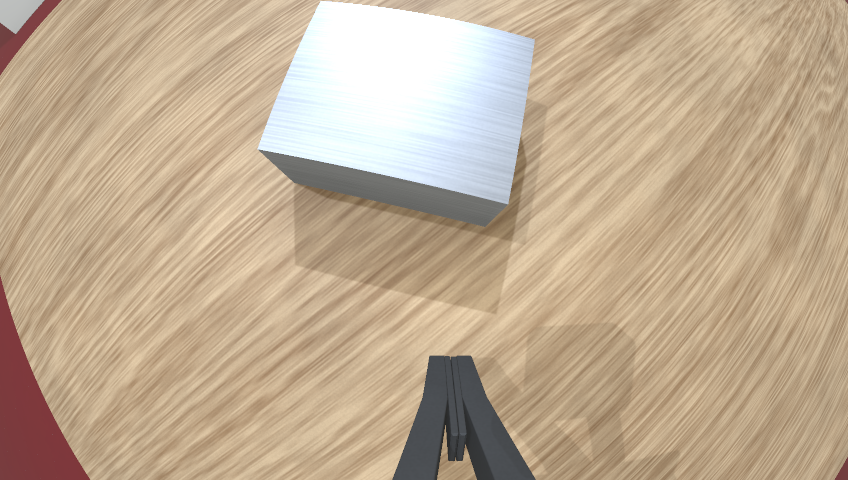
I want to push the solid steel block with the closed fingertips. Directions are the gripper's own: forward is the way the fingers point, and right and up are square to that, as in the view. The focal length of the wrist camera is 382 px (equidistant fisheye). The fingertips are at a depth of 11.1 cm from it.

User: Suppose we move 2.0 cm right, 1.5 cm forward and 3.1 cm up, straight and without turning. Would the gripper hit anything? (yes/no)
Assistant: no

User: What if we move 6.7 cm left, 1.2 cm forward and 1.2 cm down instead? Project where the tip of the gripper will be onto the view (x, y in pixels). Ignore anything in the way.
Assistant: (260, 365)

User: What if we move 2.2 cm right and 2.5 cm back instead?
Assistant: (539, 423)
